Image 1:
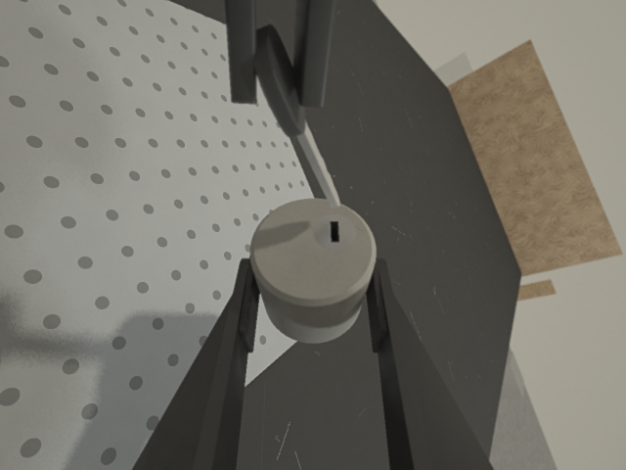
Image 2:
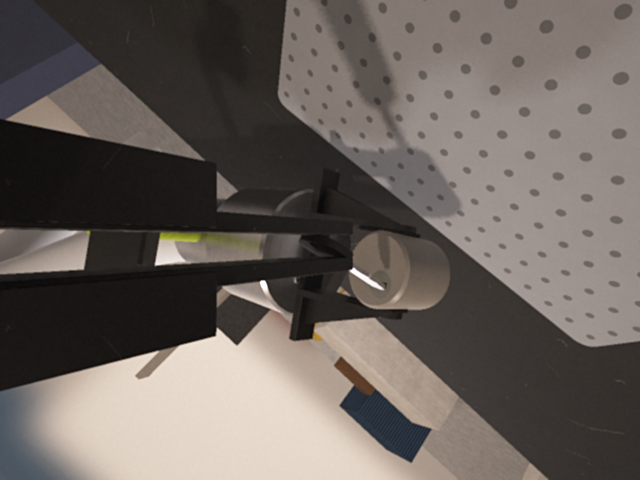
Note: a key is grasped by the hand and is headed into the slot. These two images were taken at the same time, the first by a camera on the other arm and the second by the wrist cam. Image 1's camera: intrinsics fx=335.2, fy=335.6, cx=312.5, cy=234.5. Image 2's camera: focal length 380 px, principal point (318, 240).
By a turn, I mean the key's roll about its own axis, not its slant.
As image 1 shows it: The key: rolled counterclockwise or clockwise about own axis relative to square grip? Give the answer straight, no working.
clockwise
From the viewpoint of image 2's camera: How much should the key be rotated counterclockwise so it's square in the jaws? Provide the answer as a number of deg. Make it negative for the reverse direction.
5
